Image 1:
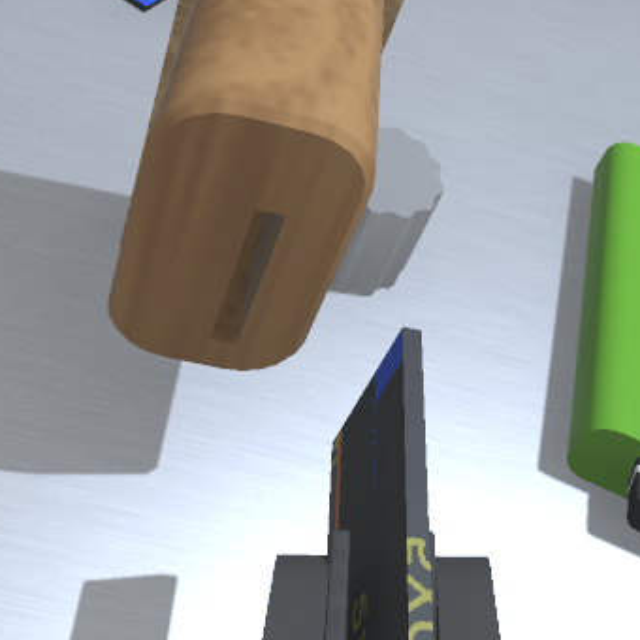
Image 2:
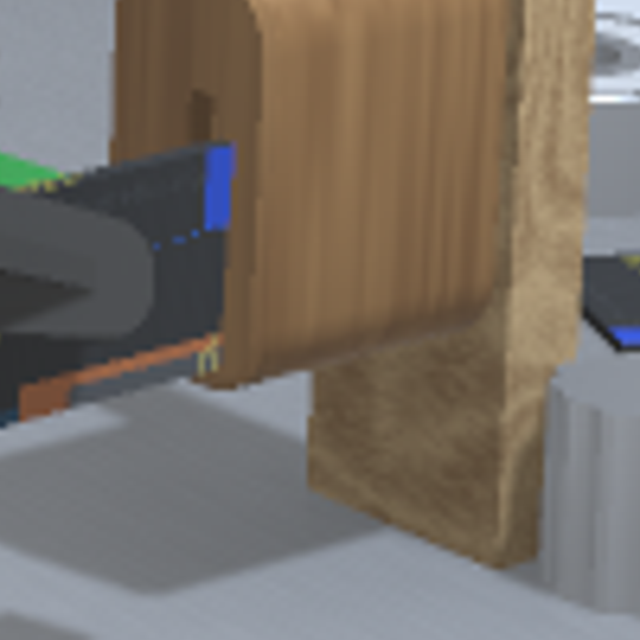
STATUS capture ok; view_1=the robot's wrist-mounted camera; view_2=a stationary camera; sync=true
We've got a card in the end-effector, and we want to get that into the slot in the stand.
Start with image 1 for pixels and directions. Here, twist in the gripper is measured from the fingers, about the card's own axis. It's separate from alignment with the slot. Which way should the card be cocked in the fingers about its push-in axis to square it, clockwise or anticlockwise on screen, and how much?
anticlockwise, 19.2°
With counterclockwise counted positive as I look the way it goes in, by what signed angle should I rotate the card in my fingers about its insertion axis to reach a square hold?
19.2°
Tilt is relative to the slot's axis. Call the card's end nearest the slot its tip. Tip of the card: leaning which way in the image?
Left
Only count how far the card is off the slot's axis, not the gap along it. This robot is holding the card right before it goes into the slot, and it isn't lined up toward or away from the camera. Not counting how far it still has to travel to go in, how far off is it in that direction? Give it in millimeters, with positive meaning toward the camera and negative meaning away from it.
-1.5 mm
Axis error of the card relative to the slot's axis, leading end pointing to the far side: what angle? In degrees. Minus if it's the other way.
-0.4
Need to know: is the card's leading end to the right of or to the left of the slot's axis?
Right
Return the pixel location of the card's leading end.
(374, 388)
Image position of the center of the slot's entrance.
(245, 280)
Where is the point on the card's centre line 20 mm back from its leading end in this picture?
(372, 590)
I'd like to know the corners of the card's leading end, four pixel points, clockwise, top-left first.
(402, 325), (421, 329), (349, 444), (332, 441)
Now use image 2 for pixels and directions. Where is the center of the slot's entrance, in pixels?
(197, 208)
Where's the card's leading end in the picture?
(220, 253)
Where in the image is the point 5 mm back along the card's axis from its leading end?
(184, 262)
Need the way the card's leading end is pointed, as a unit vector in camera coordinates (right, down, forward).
[0.78, -0.11, 0.62]
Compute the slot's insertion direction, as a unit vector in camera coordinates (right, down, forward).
[0.80, -0.10, 0.60]
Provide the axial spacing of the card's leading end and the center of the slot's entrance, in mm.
11.4 mm
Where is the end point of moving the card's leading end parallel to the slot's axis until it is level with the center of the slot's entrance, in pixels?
(303, 233)
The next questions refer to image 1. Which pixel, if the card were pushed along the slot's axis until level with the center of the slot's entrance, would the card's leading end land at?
(377, 300)
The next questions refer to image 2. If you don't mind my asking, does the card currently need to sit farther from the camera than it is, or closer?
farther
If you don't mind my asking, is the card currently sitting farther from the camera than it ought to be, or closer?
closer
